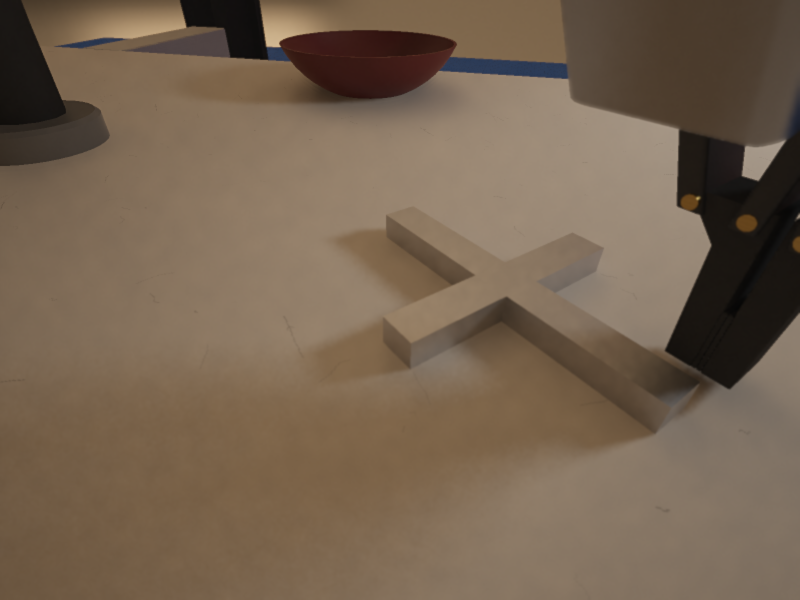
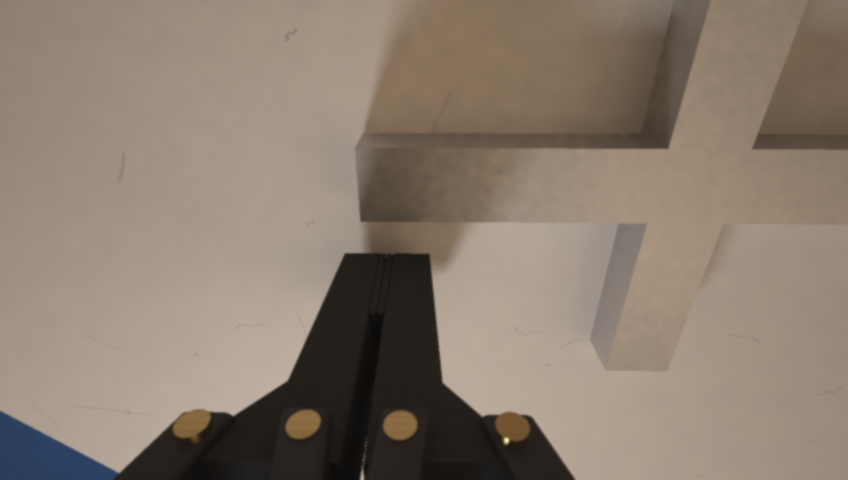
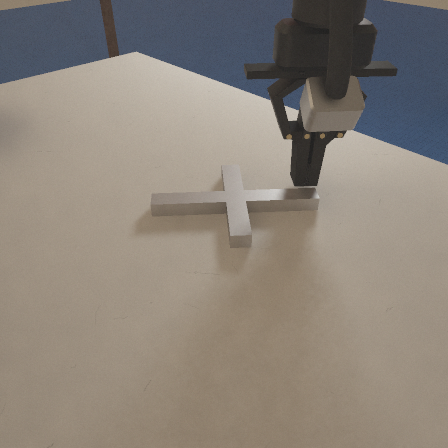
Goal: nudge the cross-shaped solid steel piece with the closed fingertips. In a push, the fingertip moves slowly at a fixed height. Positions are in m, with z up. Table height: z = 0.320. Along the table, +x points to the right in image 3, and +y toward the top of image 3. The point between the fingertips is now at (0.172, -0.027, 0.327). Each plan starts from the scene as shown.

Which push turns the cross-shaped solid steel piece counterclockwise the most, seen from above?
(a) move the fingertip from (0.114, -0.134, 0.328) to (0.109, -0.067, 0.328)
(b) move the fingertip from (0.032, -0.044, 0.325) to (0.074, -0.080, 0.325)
(b)

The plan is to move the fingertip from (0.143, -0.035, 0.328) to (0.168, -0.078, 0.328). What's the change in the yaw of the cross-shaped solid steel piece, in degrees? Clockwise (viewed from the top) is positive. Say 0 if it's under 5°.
27

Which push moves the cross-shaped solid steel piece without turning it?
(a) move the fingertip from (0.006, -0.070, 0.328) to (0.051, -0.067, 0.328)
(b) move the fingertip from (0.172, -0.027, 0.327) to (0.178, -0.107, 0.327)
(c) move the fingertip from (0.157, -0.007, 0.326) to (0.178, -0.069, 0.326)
(a)

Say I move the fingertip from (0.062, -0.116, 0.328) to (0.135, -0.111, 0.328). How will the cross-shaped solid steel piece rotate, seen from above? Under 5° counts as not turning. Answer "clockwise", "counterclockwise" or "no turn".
counterclockwise

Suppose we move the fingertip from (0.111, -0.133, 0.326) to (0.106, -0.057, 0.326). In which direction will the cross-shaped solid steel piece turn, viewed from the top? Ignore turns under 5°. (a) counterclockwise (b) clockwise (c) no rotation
c

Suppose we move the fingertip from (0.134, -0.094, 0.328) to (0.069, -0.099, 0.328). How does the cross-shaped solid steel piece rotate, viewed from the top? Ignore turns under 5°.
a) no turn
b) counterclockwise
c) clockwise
c

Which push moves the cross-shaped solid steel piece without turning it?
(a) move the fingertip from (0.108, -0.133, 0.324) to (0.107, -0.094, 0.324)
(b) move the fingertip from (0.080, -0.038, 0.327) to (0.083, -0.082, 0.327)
(a)

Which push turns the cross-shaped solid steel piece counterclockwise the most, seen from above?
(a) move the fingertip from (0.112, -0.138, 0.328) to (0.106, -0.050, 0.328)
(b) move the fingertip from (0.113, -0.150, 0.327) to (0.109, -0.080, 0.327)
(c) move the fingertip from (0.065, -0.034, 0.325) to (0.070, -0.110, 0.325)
(c)

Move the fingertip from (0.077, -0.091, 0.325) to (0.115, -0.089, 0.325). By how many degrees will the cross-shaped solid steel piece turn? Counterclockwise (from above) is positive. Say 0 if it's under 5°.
20

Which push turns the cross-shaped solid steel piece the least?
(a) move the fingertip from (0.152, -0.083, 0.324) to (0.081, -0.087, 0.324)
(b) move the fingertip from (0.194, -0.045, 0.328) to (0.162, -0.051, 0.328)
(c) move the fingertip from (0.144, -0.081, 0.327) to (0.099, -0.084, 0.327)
(b)

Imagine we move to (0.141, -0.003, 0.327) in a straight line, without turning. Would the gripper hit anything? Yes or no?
No
